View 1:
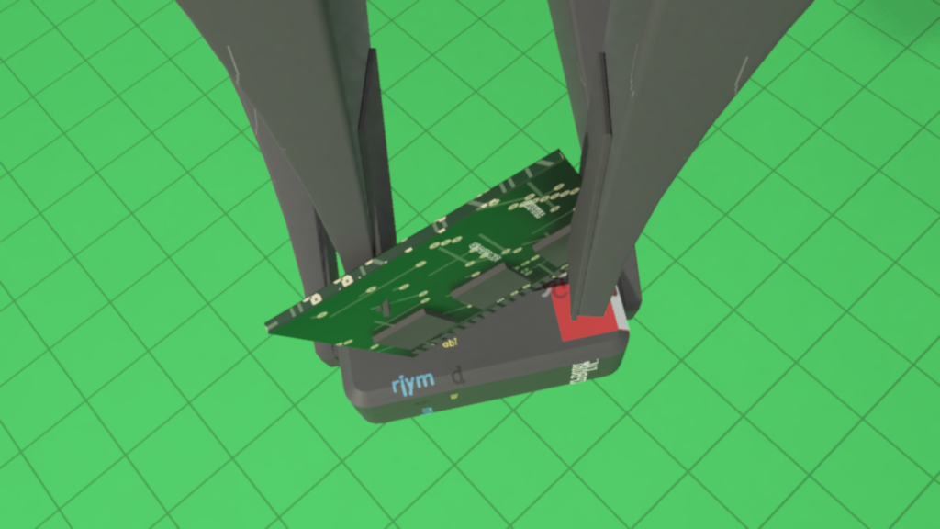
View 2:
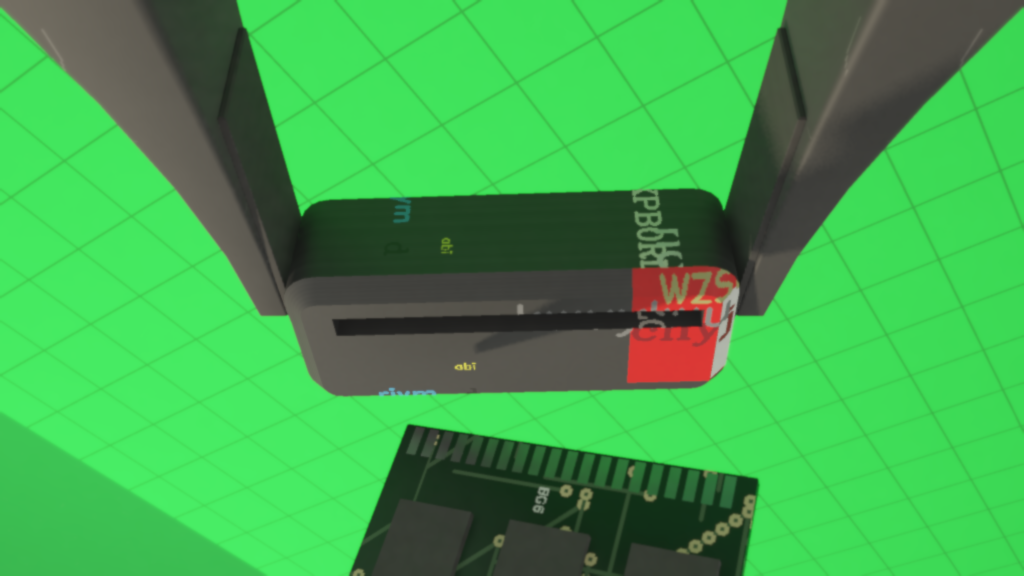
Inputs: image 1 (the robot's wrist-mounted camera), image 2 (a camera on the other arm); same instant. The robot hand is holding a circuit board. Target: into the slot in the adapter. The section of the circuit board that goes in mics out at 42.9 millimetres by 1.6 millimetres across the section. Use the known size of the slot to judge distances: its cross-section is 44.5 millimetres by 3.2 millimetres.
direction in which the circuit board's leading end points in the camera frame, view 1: [0.31, 0.16, 0.94]
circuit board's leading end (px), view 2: [571, 450]
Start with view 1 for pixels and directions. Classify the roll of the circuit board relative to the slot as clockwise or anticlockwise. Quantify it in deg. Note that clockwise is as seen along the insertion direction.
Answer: anticlockwise, 12.9°
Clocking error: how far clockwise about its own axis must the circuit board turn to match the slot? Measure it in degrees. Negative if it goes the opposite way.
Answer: 12.9
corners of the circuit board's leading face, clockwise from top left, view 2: [409, 422], [756, 476], [757, 483], [414, 428]
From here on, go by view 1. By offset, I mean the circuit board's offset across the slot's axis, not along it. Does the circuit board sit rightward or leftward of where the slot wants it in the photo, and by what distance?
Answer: Rightward, 7 mm
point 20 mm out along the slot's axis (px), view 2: [516, 466]
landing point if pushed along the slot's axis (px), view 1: [516, 322]
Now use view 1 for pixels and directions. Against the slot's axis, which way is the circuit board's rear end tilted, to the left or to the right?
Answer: left
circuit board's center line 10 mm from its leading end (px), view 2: [548, 532]
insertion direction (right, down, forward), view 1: [0.06, 0.39, 0.92]
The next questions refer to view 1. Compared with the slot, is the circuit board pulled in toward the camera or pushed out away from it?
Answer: Pulled in
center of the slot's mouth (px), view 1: [477, 295]
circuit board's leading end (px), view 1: [515, 295]
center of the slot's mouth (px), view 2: [517, 323]
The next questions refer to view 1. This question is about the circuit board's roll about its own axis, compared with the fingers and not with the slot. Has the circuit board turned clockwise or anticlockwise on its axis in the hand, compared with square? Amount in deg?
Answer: anticlockwise, 28.2°
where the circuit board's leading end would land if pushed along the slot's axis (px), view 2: [567, 357]
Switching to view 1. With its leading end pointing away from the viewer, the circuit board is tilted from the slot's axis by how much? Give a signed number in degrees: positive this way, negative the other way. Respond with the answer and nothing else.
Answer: 11.8
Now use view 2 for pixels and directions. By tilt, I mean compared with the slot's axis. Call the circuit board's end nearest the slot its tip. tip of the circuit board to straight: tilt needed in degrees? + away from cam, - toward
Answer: +10.1°
